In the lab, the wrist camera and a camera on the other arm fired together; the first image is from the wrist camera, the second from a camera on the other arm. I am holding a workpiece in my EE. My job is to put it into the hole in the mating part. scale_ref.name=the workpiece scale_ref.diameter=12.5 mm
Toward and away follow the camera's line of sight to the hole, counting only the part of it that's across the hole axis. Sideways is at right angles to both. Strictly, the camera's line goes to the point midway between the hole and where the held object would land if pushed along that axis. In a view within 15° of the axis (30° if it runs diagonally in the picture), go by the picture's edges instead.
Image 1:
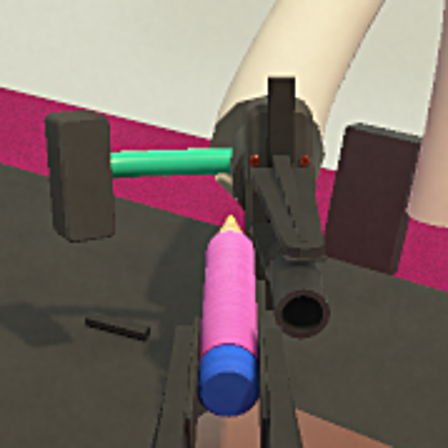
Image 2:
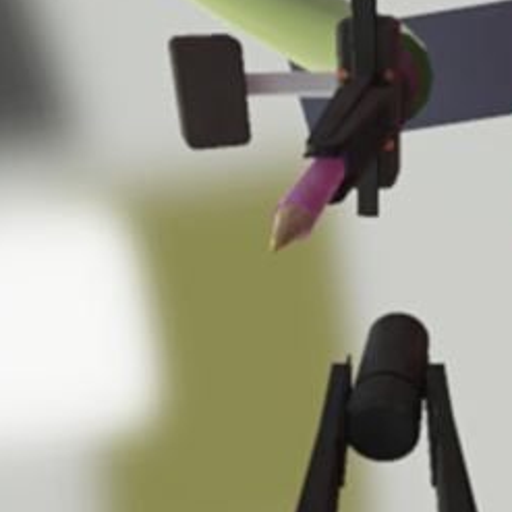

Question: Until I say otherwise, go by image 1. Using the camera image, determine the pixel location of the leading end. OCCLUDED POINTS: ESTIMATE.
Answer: (230, 217)
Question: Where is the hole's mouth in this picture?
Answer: (302, 314)
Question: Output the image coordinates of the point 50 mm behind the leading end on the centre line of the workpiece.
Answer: (229, 294)
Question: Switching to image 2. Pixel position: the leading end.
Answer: (272, 251)
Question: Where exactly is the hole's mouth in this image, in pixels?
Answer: (398, 340)
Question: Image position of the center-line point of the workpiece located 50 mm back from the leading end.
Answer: (309, 196)
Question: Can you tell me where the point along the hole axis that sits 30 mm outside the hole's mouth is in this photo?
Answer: (406, 297)
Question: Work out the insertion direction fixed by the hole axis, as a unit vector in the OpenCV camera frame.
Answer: [-0.09, 0.49, -0.87]
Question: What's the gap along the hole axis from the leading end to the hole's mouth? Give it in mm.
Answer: 5.6 mm
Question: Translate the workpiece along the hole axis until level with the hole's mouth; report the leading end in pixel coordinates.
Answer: (267, 258)
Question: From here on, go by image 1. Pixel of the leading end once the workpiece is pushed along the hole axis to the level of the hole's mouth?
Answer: (230, 210)
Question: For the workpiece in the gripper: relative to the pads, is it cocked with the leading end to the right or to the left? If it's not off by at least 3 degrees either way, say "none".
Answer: none
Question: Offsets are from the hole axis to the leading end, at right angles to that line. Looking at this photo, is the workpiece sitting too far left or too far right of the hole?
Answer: It's sitting too far left.
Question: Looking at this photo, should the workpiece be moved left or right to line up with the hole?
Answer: It should be moved right.
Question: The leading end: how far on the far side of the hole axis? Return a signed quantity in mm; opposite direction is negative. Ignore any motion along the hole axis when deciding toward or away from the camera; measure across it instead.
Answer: -38.1
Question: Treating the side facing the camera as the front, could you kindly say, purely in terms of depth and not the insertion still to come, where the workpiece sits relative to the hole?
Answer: In front of it
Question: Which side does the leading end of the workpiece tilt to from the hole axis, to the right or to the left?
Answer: right
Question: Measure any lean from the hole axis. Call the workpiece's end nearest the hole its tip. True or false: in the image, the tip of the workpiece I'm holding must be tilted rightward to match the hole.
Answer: False
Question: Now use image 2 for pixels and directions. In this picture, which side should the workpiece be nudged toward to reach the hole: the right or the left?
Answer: It should be nudged toward the right.
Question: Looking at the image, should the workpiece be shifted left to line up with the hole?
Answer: No
